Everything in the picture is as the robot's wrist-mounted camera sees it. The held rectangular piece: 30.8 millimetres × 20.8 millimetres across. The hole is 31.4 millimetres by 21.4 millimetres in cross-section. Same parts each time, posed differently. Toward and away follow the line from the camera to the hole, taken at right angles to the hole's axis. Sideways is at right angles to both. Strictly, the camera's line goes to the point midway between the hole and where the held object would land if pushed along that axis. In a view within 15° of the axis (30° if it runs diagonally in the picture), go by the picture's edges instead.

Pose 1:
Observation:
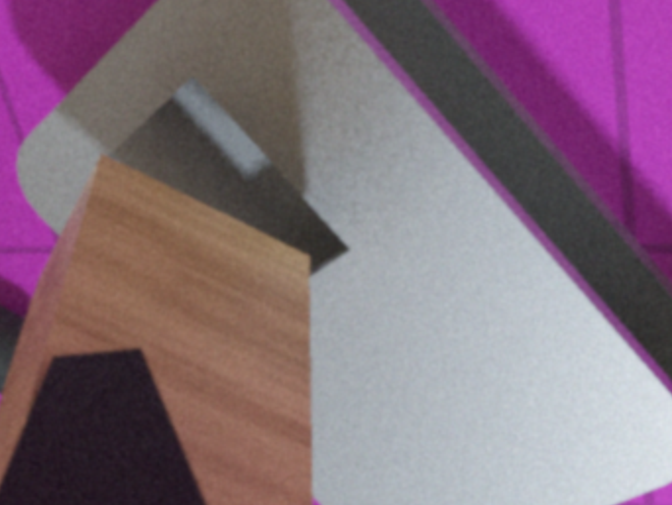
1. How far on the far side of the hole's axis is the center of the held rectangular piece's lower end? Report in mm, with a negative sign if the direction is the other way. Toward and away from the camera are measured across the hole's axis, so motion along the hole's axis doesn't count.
3
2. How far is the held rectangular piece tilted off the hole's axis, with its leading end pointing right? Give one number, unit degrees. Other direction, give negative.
-13
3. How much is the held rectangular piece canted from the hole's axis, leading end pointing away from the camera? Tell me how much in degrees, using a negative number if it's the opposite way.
18
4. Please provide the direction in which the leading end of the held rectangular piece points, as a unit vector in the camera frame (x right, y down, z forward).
[0.09, -0.60, 0.79]

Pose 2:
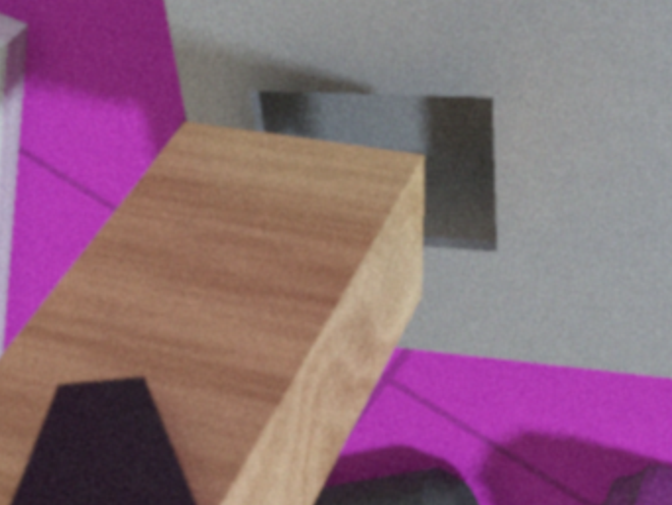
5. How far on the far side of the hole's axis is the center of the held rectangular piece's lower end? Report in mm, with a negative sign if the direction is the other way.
4
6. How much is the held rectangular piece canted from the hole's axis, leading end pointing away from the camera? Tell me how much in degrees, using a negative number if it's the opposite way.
-3
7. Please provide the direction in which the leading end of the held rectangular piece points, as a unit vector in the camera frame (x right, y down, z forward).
[0.44, -0.69, 0.58]

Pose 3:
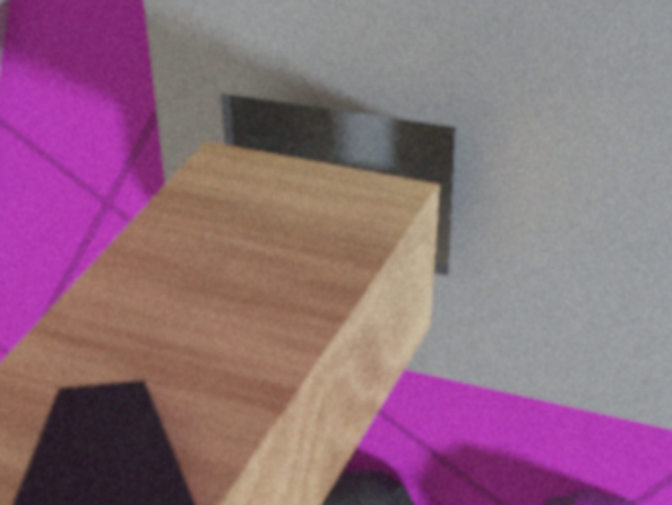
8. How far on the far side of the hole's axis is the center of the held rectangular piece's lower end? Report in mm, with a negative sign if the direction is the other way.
1
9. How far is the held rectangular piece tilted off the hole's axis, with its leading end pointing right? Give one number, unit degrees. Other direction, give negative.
0
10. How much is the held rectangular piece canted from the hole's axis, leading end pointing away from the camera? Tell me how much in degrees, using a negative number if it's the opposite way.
0
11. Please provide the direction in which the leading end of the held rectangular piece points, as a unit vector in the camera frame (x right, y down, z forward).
[0.48, -0.64, 0.60]
